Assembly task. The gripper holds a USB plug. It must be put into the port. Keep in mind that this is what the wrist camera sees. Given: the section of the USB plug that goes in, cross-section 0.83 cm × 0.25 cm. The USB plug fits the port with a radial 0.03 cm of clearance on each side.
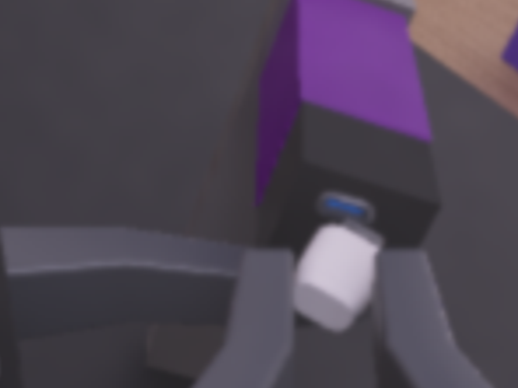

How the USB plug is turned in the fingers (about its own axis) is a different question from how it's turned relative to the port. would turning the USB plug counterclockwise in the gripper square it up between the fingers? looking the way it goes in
yes
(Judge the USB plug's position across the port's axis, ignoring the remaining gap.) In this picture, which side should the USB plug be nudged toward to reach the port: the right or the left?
It should be nudged toward the left.
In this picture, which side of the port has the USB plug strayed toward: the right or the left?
It has strayed toward the right.
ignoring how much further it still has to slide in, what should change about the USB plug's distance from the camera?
make it closer
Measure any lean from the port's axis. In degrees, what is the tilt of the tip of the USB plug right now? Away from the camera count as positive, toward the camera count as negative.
+3.9°
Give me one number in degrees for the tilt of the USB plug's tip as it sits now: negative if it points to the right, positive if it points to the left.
-18.9°
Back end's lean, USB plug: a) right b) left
b
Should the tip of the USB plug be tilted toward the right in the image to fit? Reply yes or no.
no
